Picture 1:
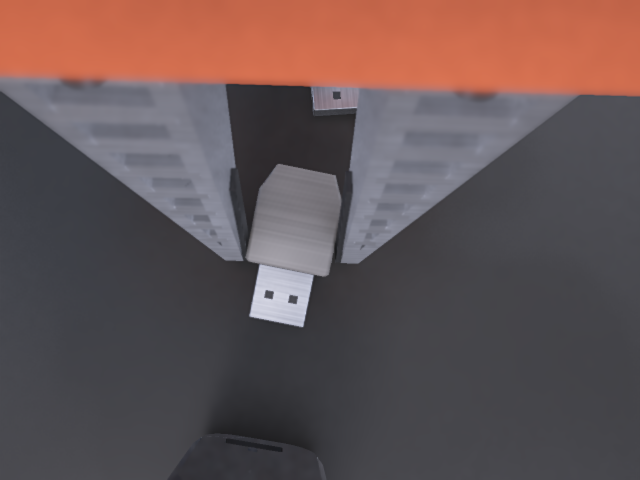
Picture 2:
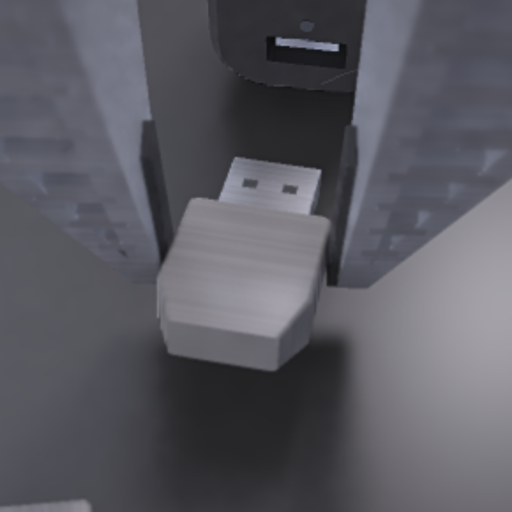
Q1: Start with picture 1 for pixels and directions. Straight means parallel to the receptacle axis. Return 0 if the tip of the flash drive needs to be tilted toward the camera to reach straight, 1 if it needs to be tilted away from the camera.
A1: 0

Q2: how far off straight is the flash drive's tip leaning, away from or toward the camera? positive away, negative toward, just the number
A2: +10°
